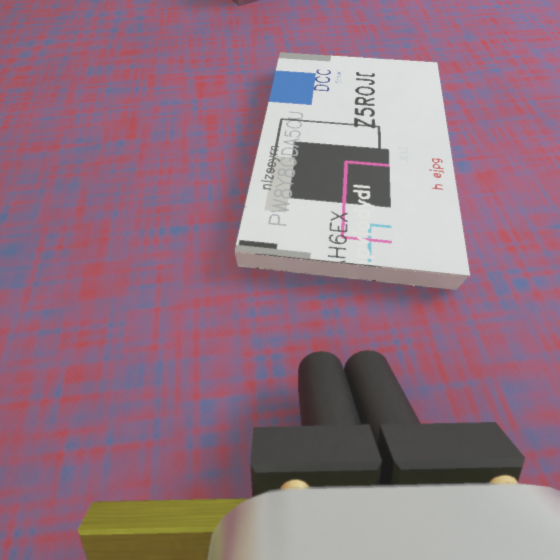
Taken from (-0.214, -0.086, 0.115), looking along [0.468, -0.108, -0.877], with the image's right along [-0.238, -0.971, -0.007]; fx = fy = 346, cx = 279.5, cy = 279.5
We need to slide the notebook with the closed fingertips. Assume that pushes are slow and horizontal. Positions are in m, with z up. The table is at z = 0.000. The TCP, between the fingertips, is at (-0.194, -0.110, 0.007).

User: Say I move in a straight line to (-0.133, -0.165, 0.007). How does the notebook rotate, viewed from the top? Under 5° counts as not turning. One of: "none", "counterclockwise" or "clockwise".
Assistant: counterclockwise

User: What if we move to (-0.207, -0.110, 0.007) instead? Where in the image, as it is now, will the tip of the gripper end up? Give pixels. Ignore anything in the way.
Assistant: (356, 421)

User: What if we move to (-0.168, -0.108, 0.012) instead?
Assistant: (314, 296)

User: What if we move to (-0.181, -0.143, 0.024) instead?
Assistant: (445, 293)

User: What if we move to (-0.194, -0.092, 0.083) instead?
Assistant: (294, 255)

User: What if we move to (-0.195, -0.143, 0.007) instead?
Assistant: (442, 356)
